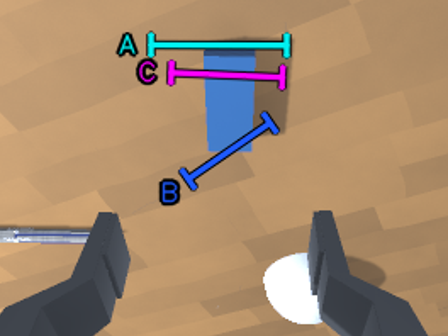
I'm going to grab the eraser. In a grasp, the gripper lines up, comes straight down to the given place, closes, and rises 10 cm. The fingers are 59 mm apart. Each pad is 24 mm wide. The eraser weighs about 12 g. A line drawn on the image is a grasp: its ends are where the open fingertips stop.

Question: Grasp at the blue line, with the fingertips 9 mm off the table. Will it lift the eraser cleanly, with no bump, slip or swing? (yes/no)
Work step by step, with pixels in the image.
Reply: Open fingertips: (188, 179) and (269, 123)
Way in: clear.
The fingers overlap it by 3 mm from their tips.
They meet a corner or a slope.
That's too steep for friction to hold.
Answer: no
